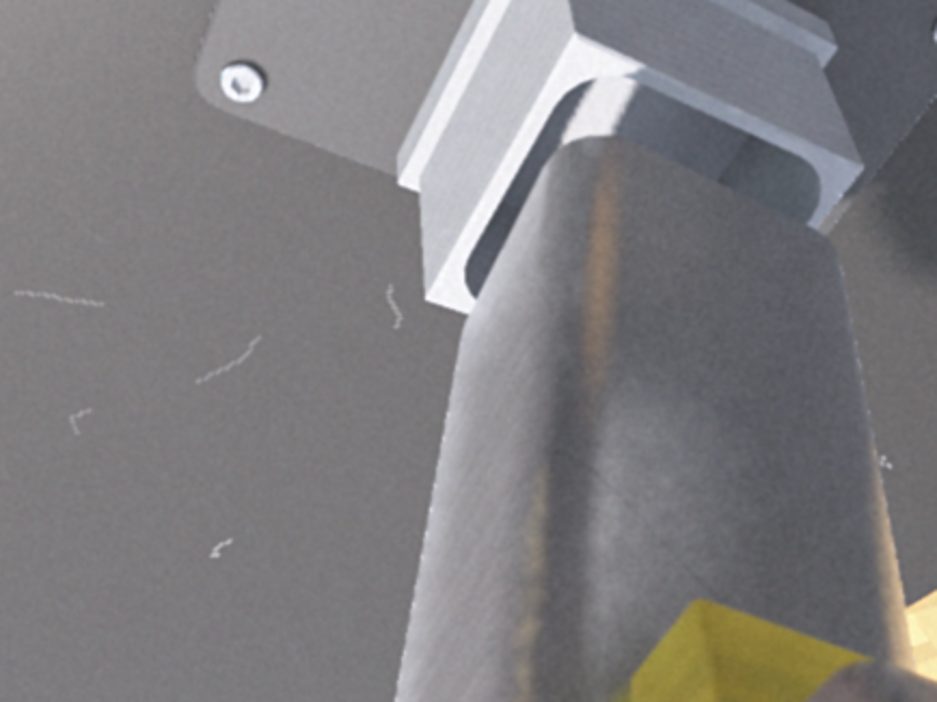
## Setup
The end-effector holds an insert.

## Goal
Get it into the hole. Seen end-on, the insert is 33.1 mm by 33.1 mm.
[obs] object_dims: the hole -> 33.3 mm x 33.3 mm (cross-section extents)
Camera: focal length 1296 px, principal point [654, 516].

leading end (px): [647, 309]
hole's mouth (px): [641, 236]
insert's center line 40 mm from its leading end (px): [645, 585]
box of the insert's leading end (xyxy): [444, 112, 864, 467]
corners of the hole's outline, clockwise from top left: [582, 56], [844, 176], [687, 377], [445, 295]
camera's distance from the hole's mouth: 15.0 cm
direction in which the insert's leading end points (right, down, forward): [0.00, -0.69, 0.72]
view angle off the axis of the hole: 38.5 deg
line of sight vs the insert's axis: 34.7 deg
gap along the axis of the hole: 13.3 mm
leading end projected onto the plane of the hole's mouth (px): [630, 232]
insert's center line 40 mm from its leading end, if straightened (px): [713, 613]
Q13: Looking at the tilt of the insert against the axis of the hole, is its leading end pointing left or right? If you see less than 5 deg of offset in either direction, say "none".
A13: right
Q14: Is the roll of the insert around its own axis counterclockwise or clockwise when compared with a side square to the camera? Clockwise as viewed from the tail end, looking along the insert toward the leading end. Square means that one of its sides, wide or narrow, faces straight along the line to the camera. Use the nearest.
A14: clockwise
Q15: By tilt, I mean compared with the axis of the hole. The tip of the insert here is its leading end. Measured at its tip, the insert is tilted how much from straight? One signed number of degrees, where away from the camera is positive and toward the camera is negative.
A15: +7.6°
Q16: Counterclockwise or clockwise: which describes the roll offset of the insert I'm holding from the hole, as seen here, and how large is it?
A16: Counterclockwise, 2.9°.
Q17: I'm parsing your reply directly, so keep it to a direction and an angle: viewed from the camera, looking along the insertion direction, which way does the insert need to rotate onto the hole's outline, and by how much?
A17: clockwise 2.9°
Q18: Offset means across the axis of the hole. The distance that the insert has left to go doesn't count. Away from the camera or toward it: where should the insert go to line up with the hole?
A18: Away from it
